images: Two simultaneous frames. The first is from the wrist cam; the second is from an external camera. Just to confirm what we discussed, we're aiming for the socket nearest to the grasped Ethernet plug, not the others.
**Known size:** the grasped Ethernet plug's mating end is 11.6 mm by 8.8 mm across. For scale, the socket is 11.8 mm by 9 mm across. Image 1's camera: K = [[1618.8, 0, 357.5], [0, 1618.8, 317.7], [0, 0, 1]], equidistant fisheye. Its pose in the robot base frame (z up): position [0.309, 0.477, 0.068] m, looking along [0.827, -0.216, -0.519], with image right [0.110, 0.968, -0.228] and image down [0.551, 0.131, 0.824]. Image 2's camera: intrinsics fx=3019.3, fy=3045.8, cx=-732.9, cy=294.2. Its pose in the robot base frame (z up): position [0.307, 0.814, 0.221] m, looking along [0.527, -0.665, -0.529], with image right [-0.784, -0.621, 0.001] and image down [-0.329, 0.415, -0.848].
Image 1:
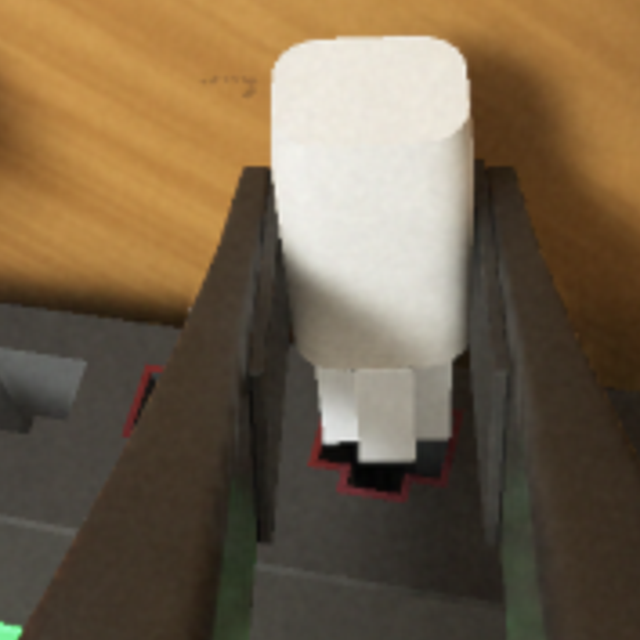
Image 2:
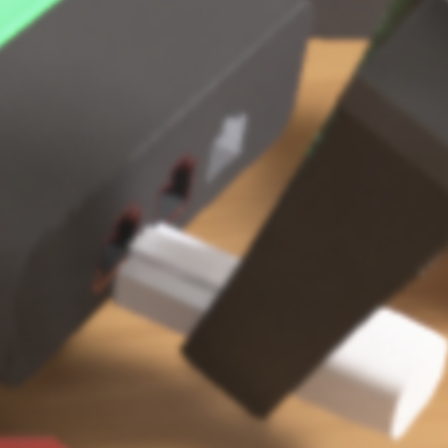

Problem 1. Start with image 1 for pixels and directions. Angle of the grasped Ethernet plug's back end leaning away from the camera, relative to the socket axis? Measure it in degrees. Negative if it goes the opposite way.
+2
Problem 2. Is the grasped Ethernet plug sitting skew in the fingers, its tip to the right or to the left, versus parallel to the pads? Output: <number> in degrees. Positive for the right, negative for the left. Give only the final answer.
+2
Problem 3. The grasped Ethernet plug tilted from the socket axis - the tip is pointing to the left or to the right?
left
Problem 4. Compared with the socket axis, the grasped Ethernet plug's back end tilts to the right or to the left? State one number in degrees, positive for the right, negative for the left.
+4
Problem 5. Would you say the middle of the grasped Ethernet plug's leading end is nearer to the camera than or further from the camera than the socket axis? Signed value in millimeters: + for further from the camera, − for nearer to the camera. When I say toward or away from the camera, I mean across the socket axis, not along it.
+1.2
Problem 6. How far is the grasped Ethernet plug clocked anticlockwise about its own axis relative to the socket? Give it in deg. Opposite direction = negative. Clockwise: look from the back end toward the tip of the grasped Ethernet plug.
+14
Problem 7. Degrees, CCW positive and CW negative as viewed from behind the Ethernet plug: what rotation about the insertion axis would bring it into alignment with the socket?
-14°
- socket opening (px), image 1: [386, 438]
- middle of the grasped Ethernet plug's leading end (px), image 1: [386, 411]
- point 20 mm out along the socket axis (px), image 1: [363, 322]
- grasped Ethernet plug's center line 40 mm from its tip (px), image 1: [371, 116]
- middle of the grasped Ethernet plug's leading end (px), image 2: [135, 263]
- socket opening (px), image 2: [118, 249]
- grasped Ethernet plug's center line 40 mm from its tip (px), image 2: [400, 380]
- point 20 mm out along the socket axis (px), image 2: [252, 295]
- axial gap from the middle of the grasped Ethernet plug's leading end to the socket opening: 2.8 mm
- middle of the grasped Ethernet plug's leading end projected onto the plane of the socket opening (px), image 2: [117, 257]
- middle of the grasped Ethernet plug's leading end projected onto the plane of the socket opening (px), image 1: [389, 426]
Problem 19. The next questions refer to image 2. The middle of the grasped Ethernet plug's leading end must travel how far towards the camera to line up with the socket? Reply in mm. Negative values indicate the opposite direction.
+0.7
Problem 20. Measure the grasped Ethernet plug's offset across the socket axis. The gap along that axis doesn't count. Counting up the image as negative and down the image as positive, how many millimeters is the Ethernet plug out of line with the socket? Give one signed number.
+1.2 mm
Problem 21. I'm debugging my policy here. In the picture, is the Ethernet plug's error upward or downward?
Downward
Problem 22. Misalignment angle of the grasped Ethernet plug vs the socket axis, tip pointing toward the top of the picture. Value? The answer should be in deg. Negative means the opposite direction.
+4
